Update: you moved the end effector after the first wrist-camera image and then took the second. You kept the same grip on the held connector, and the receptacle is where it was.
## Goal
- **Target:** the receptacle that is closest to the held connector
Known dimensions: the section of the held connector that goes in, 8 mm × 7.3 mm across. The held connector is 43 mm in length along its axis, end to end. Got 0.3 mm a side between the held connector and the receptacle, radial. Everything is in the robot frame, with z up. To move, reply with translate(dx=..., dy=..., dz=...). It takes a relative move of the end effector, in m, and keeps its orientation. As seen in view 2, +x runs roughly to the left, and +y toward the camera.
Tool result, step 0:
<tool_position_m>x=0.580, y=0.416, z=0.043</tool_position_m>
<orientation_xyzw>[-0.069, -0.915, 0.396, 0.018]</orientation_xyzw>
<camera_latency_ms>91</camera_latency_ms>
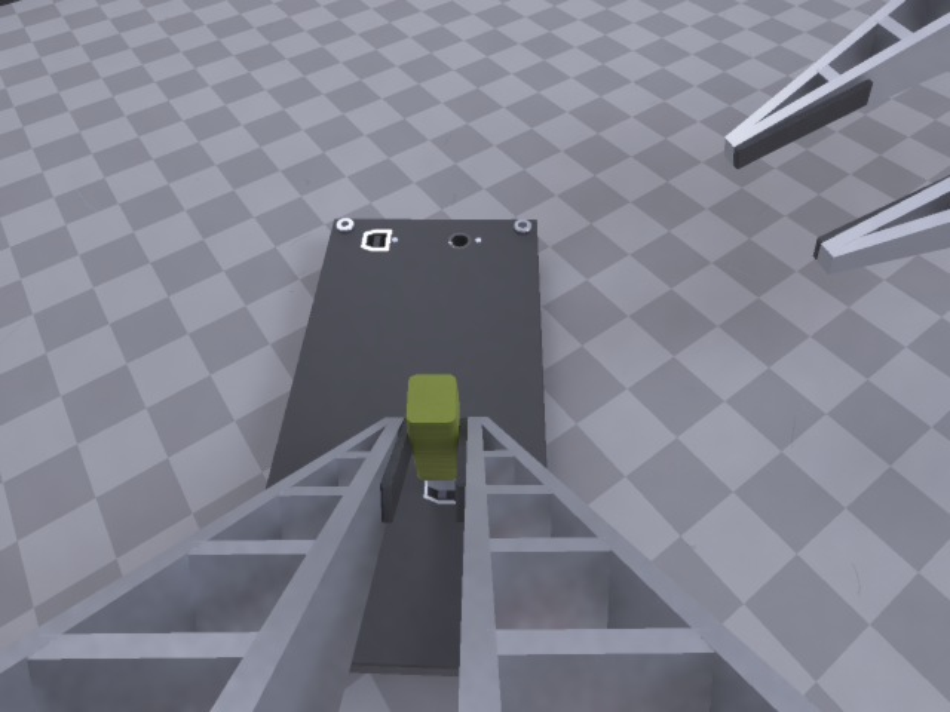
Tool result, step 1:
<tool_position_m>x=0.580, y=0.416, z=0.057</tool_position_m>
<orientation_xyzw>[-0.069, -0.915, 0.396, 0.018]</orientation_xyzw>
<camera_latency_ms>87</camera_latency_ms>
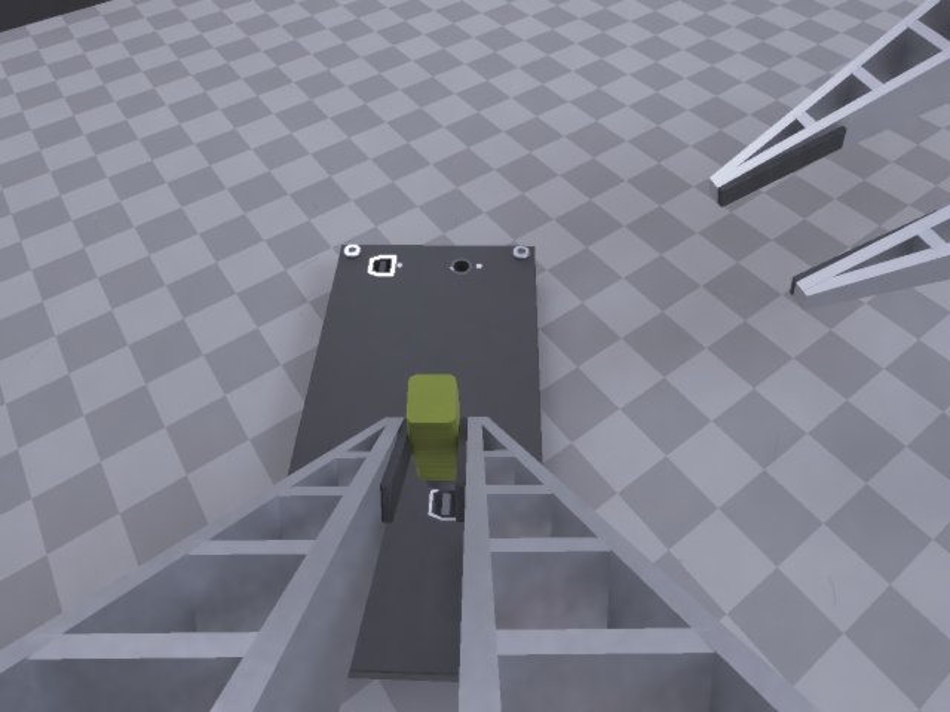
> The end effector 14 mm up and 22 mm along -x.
translate(dx=-0.022, dy=0.000, dz=0.014)
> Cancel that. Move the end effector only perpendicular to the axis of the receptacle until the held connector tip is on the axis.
translate(dx=0.000, dy=0.002, dz=0.000)
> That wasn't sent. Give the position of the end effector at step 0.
x=0.580, y=0.416, z=0.043
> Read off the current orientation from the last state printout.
[-0.069, -0.915, 0.396, 0.018]
